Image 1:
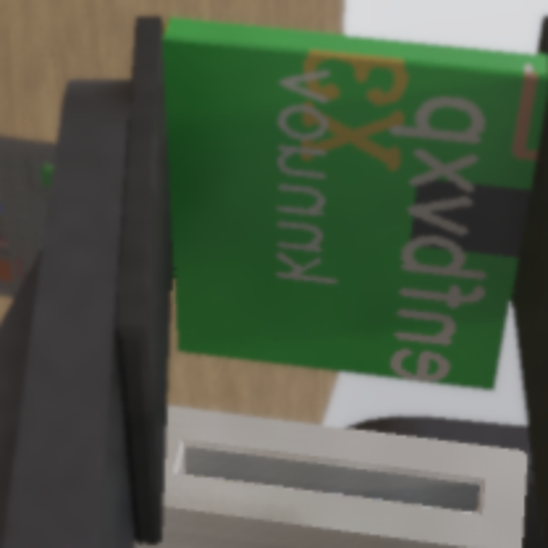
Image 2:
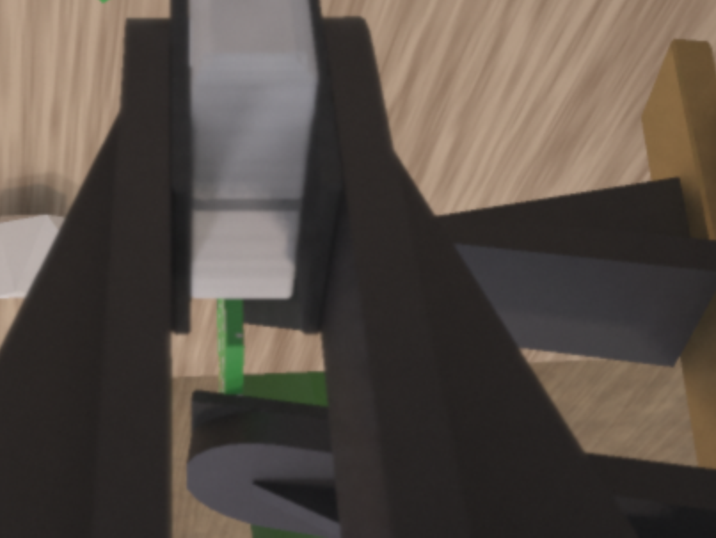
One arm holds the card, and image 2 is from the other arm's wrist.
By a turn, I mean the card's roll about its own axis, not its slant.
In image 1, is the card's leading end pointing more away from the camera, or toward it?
away
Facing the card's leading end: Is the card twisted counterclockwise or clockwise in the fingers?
counterclockwise
